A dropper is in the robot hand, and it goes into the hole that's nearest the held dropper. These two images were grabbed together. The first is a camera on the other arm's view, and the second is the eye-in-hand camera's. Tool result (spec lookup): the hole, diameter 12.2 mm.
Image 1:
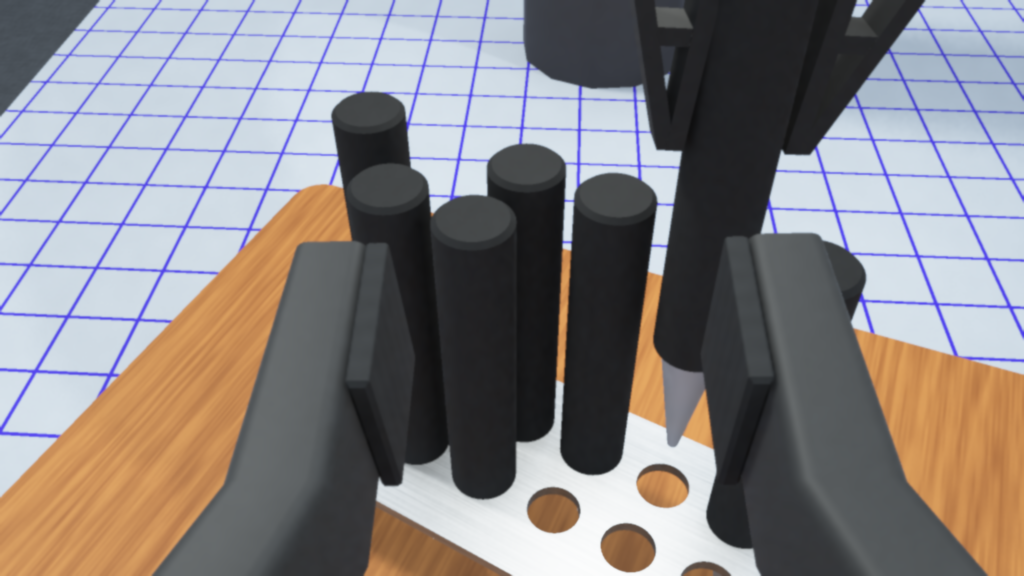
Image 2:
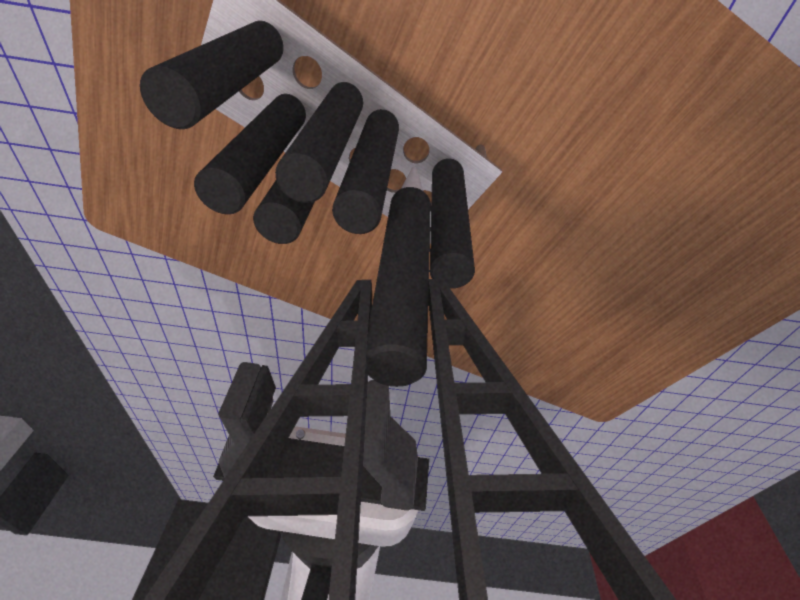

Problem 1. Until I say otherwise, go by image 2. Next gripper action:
Shift the dropper 1.1 mm towards the camera. Then push it straight in.
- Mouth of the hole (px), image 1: (662, 485)
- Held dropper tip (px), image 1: (672, 443)
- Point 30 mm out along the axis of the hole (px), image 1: (679, 402)
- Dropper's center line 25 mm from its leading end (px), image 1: (687, 365)
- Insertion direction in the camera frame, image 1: [0.01, 0.72, 0.69]
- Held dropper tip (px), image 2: (414, 169)
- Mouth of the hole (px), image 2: (416, 150)
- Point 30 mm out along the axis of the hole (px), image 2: (413, 179)
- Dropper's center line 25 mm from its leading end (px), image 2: (411, 197)
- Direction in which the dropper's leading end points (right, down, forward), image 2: [0.07, -0.67, 0.74]
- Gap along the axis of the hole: 17.6 mm
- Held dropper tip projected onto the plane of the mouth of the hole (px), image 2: (415, 152)
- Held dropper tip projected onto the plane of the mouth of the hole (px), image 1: (663, 489)
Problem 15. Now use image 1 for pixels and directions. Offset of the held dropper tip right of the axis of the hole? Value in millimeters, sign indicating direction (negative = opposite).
0.3
